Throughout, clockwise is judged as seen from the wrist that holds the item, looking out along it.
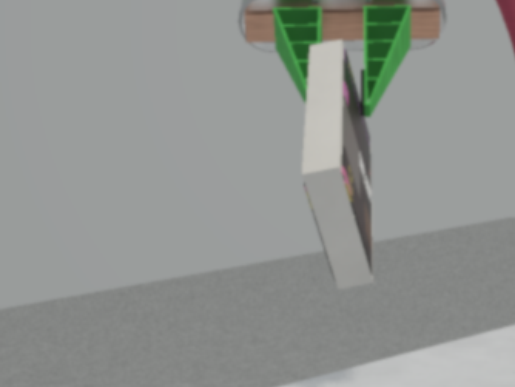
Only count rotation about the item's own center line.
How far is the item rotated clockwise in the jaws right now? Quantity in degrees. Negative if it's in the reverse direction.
12
